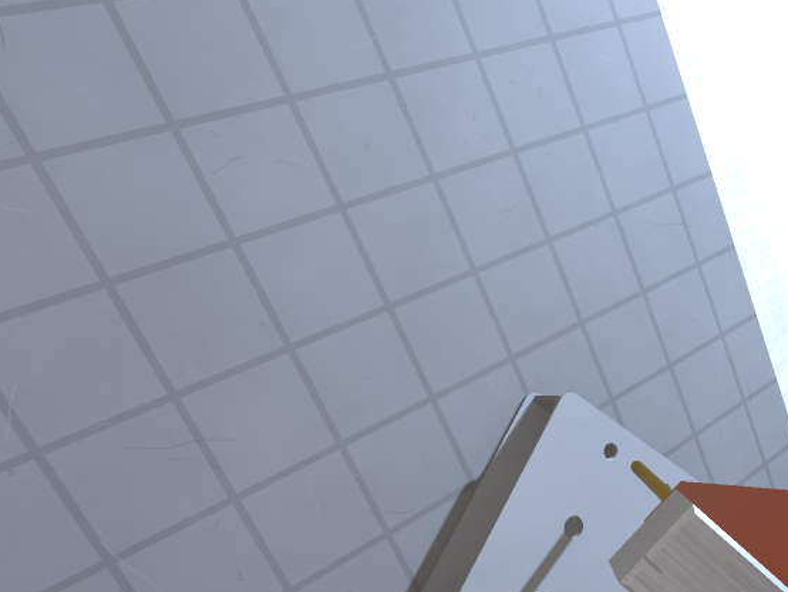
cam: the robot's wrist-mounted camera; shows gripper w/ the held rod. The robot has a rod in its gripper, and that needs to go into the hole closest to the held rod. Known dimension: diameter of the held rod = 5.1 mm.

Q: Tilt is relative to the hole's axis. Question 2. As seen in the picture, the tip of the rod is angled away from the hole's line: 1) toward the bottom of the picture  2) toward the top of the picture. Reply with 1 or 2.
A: 2

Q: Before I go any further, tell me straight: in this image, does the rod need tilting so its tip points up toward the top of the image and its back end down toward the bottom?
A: No

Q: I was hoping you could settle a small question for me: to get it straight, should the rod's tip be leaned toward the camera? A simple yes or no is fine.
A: Yes

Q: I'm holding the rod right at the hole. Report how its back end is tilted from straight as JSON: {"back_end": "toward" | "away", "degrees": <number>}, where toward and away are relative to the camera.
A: {"back_end": "toward", "degrees": 23.3}

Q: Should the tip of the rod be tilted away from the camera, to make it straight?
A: No

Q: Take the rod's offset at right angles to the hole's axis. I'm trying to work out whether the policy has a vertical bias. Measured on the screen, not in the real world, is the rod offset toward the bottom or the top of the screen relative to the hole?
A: Bottom

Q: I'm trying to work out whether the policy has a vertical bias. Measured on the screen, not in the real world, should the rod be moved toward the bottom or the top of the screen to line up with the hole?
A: Top

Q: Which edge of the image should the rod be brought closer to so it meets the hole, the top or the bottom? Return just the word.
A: top
